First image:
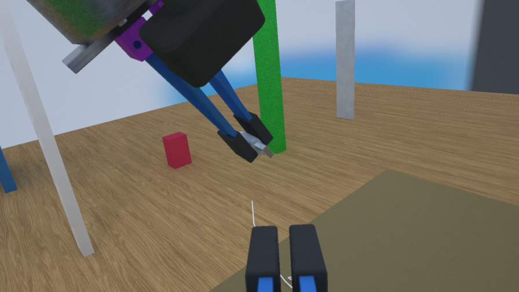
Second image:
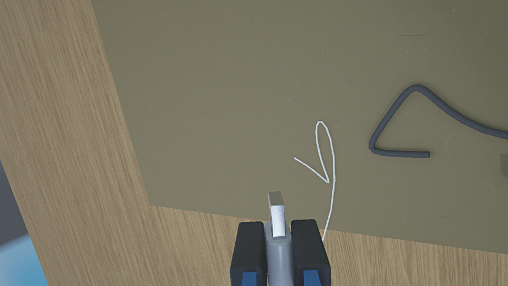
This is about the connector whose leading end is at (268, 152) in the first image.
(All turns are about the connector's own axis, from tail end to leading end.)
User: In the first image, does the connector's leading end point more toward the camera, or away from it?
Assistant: Toward

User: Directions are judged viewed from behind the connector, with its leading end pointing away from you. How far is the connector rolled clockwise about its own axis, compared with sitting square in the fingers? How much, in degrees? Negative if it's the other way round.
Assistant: 4
